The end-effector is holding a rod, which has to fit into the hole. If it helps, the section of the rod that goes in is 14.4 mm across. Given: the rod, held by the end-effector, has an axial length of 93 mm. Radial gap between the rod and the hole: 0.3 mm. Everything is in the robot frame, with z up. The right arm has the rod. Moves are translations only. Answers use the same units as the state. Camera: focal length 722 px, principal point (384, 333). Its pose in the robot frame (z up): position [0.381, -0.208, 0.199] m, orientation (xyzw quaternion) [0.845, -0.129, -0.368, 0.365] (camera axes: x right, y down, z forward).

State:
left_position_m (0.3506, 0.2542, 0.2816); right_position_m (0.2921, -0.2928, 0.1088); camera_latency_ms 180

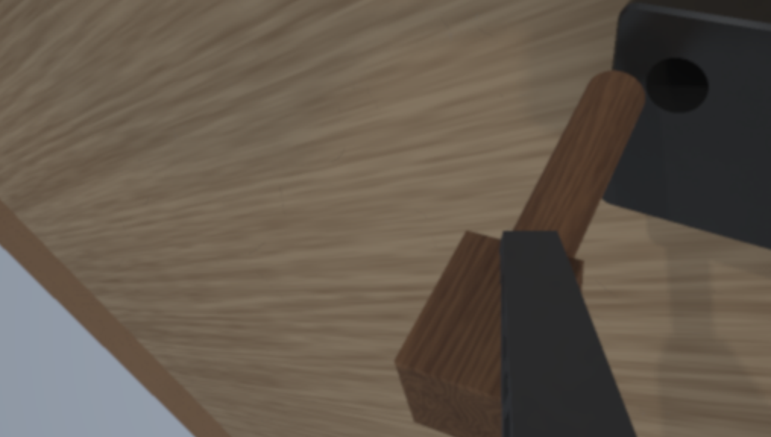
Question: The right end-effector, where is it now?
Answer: (0.2921, -0.2928, 0.1088)
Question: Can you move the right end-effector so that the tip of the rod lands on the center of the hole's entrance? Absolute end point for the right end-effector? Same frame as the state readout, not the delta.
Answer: (0.3025, -0.2982, 0.0997)
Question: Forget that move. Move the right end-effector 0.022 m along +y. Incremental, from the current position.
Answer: (0.0000, 0.0220, 0.0000)
